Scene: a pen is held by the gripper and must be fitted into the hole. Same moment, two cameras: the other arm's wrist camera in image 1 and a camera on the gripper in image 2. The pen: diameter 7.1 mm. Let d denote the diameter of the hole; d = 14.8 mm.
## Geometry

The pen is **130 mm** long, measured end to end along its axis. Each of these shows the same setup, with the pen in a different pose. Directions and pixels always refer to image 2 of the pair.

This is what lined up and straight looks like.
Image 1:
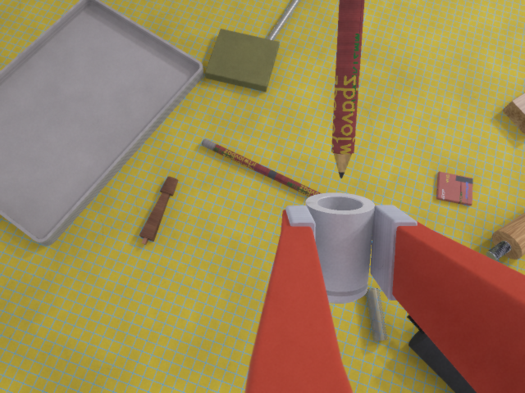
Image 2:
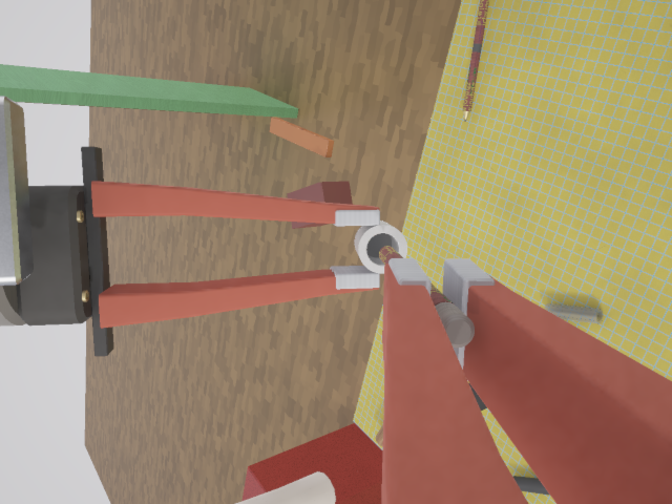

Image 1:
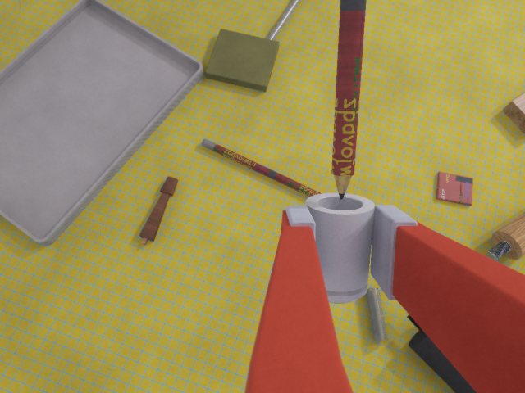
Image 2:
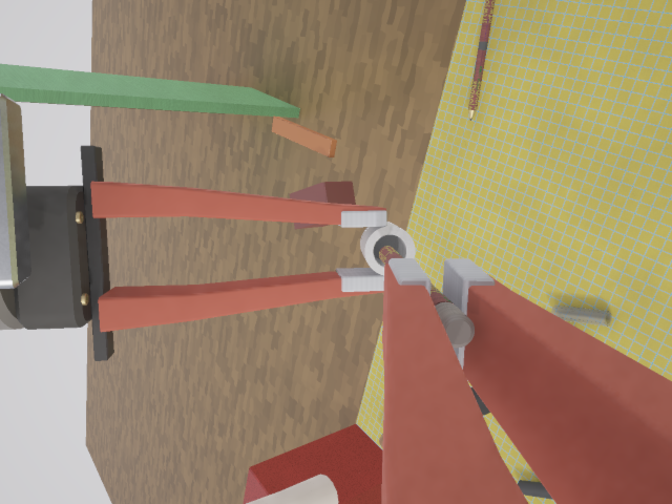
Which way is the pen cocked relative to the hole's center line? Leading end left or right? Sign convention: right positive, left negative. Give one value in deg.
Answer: 0
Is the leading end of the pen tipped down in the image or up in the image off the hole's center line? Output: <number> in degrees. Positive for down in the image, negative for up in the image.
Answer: 0
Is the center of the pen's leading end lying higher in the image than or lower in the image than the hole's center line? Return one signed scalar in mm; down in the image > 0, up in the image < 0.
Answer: -0.1
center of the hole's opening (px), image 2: (390, 251)
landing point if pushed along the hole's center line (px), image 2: (384, 251)

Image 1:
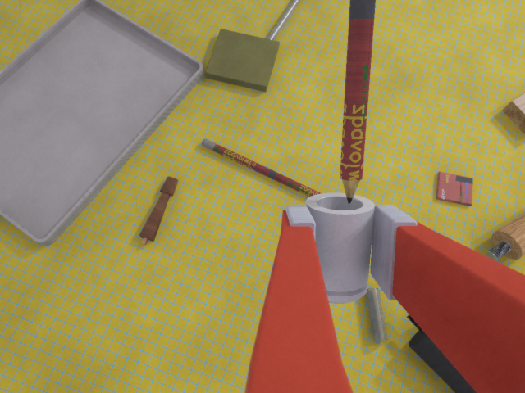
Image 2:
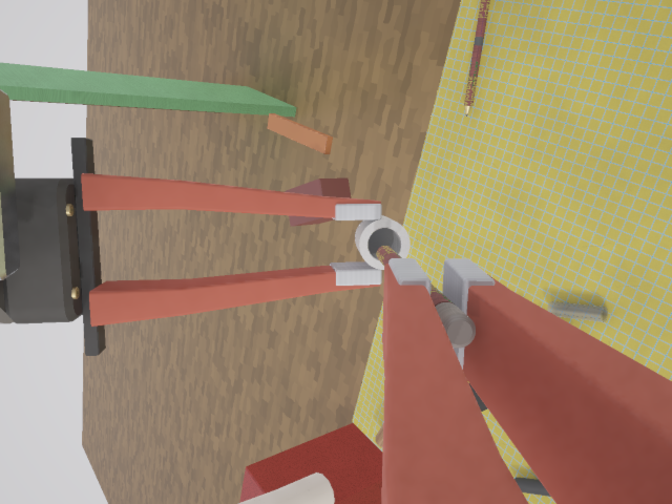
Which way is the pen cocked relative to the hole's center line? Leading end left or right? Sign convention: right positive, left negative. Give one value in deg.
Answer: 0
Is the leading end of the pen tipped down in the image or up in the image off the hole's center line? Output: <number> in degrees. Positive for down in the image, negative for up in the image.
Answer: 0
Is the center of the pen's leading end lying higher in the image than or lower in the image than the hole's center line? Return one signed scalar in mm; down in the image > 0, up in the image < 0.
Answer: +2.9
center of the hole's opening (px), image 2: (384, 244)
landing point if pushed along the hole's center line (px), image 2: (382, 251)

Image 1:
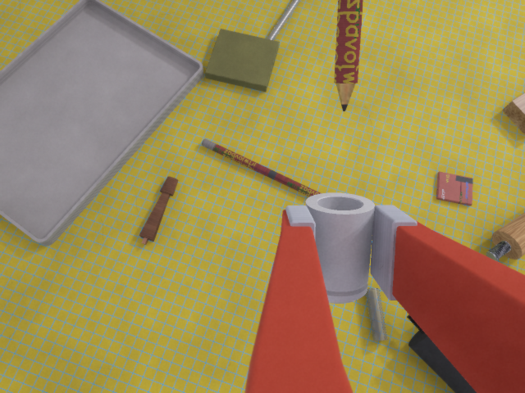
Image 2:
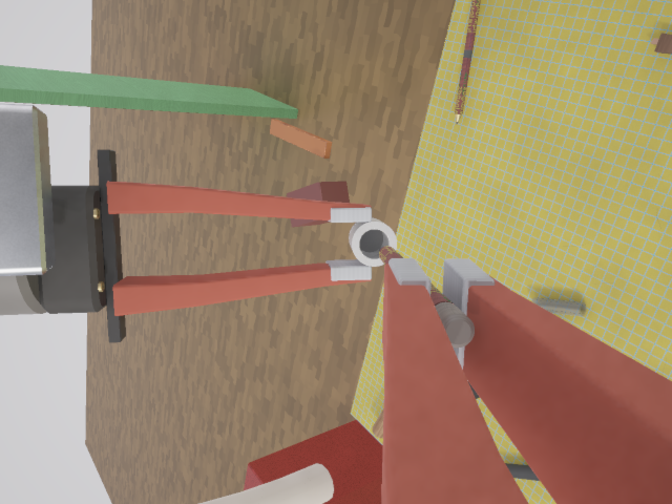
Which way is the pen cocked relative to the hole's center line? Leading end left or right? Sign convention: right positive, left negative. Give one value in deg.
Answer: 0
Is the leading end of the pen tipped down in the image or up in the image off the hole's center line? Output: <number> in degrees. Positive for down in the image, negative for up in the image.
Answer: 0
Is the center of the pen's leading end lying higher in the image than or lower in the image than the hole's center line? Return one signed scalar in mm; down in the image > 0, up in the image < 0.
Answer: 0.0
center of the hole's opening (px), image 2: (374, 244)
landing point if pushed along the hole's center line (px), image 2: (378, 244)

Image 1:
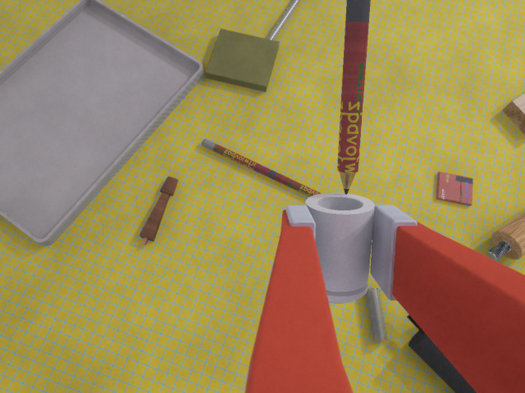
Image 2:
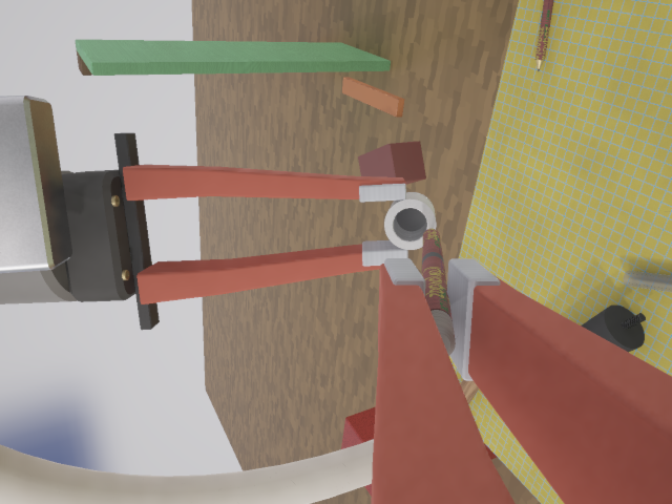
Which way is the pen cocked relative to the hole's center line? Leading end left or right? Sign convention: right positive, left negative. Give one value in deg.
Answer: 0
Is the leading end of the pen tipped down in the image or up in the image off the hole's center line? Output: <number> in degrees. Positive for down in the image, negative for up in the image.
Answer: 0
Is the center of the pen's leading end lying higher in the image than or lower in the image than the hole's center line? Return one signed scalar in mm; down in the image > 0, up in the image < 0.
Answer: +3.4
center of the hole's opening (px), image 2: (410, 224)
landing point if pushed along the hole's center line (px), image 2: (431, 233)
